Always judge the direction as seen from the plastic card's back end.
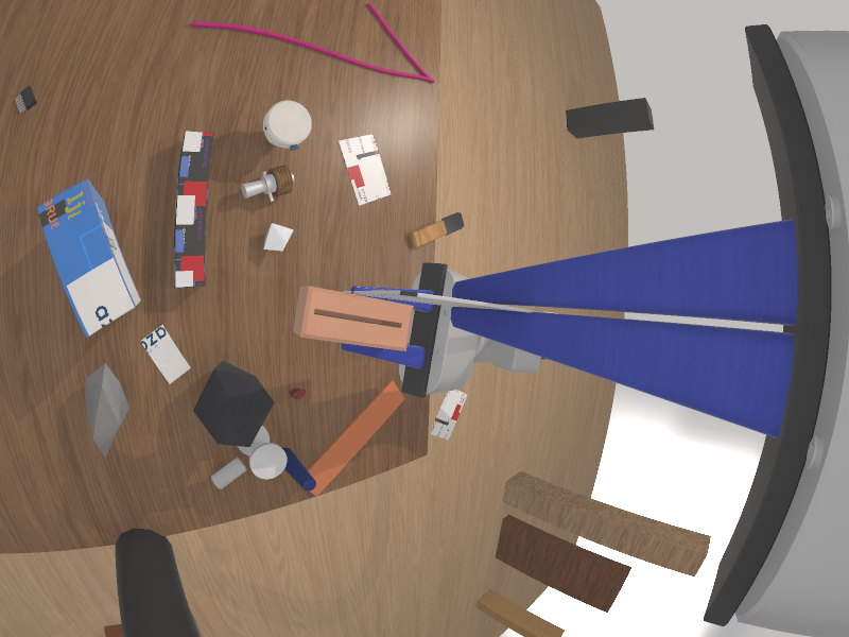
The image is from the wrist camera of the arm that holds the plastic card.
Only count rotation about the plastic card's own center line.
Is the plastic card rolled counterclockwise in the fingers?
no
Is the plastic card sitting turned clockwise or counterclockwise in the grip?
clockwise
